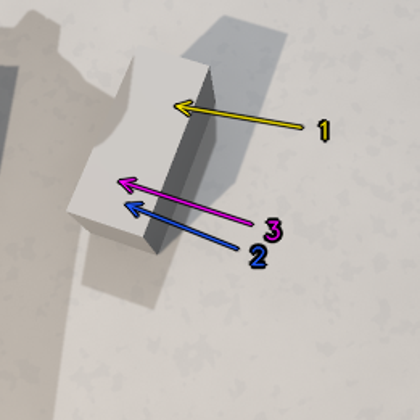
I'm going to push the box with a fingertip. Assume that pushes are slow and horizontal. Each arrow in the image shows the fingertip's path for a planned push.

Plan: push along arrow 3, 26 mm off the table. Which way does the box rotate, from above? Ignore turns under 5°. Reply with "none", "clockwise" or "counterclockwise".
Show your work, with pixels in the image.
The push goes from (251, 224) to (120, 181).
In the image, it goes mostly left.
The center of mass is at (148, 151).
The push's line passes below the center of mass.
Pushing left, below the center of mass, turns it clockwise.
Answer: clockwise
